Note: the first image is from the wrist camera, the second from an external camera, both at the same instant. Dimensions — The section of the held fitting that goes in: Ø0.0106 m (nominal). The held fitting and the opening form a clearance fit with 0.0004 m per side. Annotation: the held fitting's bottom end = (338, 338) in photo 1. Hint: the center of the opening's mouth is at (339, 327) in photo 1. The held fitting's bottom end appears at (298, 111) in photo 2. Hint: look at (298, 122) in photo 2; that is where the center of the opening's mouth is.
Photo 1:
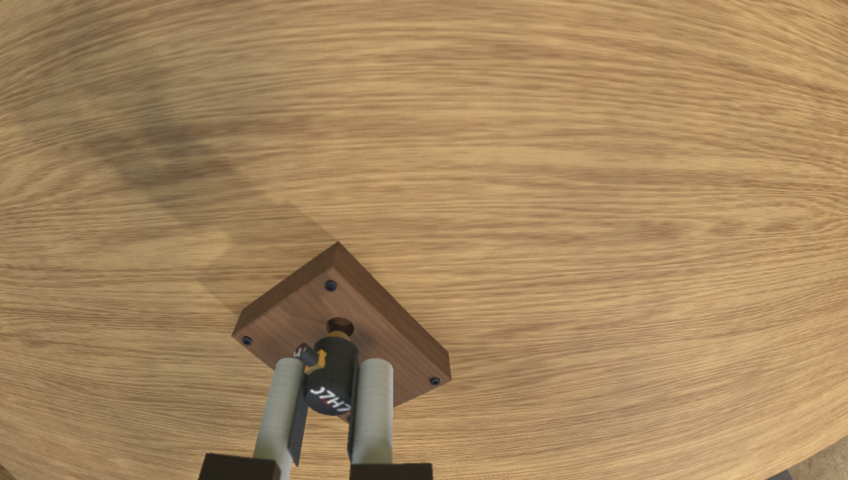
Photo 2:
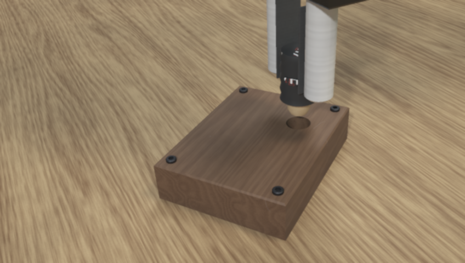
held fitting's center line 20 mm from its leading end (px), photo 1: (332, 377)
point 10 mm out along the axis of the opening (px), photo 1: (337, 345)
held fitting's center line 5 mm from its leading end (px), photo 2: (298, 102)
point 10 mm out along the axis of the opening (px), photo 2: (298, 104)
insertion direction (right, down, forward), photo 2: [0.06, 0.84, 0.54]
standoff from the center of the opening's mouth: 5.9 mm
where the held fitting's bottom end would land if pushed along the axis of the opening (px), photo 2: (298, 122)
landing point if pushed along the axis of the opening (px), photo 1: (339, 327)
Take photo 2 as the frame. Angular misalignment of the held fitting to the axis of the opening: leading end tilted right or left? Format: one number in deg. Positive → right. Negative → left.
0
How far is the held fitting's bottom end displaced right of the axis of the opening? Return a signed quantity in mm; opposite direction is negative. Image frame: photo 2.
0.0
